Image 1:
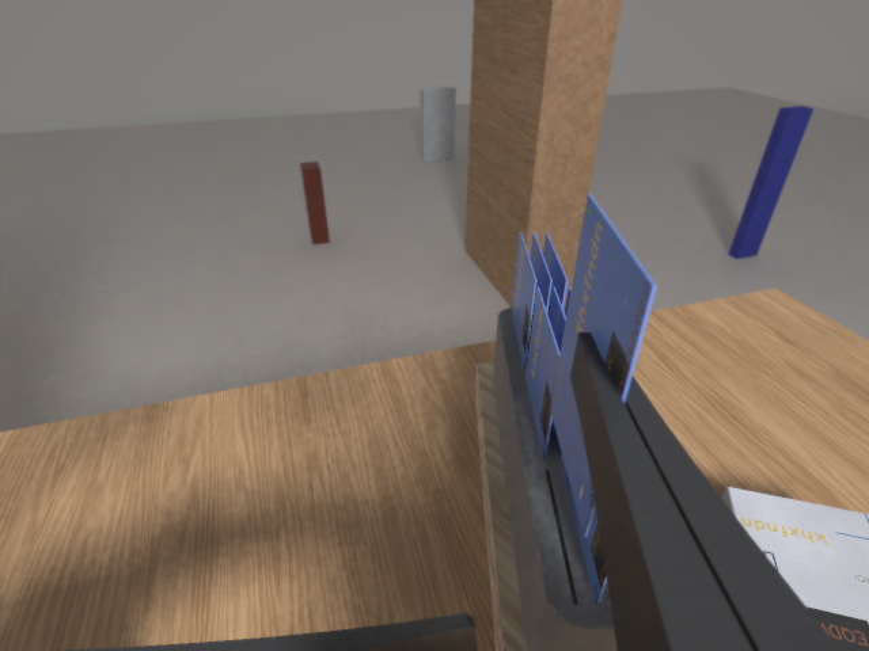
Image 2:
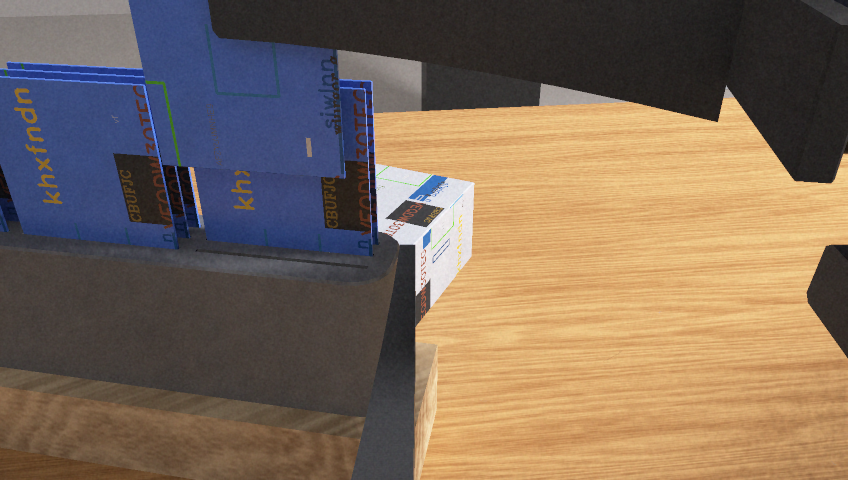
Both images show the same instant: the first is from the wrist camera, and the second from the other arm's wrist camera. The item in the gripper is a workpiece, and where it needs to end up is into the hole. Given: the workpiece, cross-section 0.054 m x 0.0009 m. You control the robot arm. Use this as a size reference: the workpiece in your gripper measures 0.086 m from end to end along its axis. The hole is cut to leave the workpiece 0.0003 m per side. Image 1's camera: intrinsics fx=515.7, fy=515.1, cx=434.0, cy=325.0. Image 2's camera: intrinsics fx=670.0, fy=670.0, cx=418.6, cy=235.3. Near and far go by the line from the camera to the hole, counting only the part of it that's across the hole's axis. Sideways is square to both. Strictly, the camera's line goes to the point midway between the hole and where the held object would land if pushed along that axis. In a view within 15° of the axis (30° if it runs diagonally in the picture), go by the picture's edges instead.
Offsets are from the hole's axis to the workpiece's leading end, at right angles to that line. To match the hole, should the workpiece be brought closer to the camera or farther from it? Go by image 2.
Closer
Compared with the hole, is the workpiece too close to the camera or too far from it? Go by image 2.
Too far
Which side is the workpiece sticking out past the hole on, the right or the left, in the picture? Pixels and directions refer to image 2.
left
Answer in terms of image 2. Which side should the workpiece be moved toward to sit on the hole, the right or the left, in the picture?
right
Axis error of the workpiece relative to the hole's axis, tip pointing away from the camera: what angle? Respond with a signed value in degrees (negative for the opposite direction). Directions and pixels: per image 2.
0
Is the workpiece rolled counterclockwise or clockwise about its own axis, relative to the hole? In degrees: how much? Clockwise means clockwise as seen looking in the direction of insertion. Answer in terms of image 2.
counterclockwise, 1 degree
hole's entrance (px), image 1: [559, 529]
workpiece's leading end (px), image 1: [566, 466]
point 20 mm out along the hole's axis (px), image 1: [567, 493]
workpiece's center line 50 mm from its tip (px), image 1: [591, 348]
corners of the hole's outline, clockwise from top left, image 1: [545, 471], [549, 471], [578, 602], [573, 602]
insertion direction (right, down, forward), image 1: [0.00, 0.83, 0.56]
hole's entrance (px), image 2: [279, 258]
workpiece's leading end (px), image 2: [252, 171]
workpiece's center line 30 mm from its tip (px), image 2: [237, 64]
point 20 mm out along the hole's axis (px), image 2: [272, 199]
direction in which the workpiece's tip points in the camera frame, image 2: [0.00, 0.87, 0.49]
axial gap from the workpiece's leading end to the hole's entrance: 28.6 mm
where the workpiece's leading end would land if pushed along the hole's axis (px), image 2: [264, 258]
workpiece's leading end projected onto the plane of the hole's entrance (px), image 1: [555, 517]
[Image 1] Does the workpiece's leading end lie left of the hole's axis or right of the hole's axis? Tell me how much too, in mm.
left, 2.3 mm
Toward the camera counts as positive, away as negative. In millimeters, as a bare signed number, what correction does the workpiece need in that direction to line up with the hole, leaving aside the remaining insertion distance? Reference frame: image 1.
4.1
